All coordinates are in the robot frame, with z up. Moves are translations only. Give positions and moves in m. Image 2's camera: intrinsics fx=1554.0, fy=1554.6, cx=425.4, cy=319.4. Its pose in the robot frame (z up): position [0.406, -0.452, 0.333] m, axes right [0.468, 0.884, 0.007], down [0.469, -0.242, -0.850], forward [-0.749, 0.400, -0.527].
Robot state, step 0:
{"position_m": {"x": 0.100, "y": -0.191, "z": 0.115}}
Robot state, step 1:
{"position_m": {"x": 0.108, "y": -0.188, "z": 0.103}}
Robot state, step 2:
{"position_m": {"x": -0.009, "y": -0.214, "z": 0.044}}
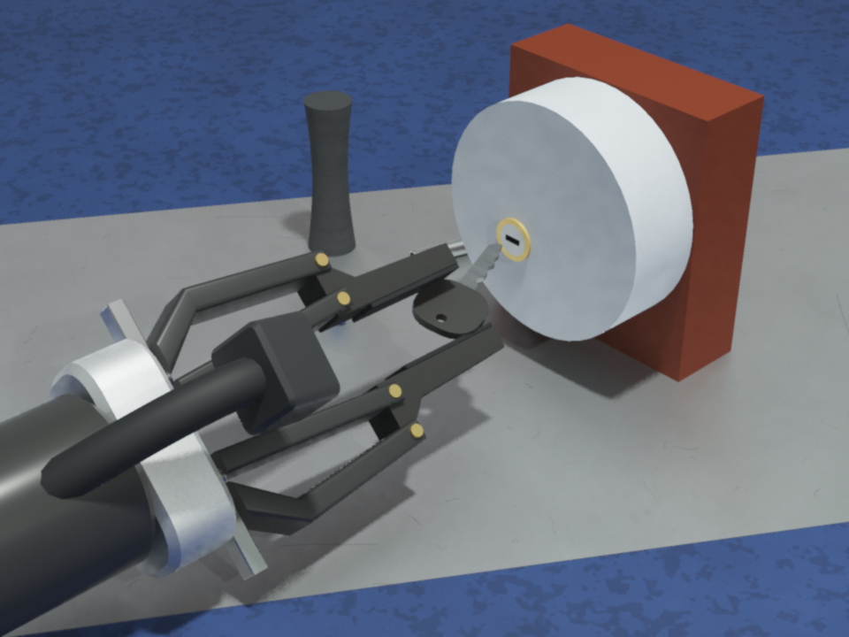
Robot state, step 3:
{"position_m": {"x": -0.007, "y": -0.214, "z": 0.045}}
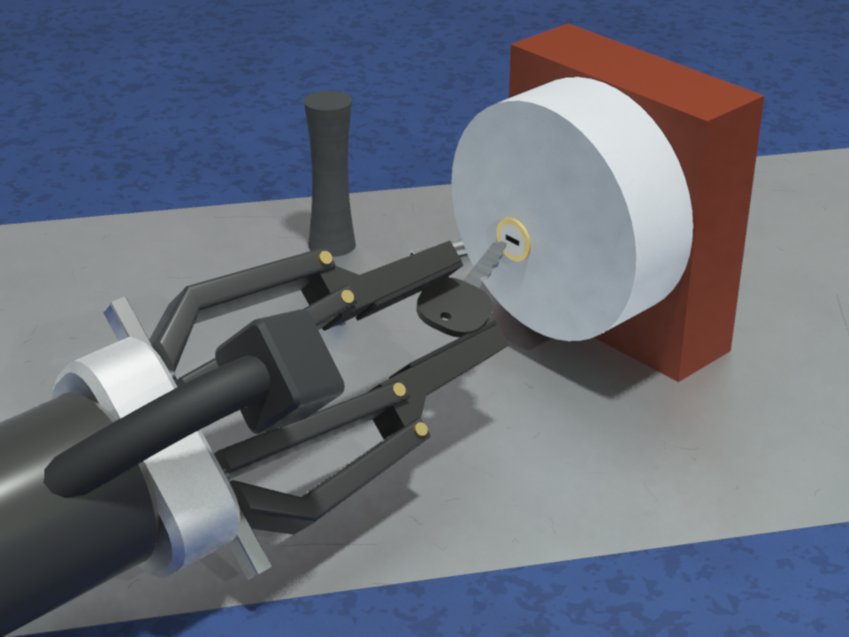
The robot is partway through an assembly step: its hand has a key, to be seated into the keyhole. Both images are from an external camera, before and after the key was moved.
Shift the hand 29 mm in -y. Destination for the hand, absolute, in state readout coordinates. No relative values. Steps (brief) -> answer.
Now at {"x": -0.007, "y": -0.214, "z": 0.045}
Move by {"x": 0.000, "y": -0.029, "z": 0.000}
x: -0.007 + 0.000 = -0.007
y: -0.214 - 0.029 = -0.243
z: 0.045 + 0.000 = 0.045
Answer: {"x": -0.007, "y": -0.243, "z": 0.045}
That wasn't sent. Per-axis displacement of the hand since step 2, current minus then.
{"x": 0.002, "y": 0.000, "z": 0.001}
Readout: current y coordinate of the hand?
-0.214 m
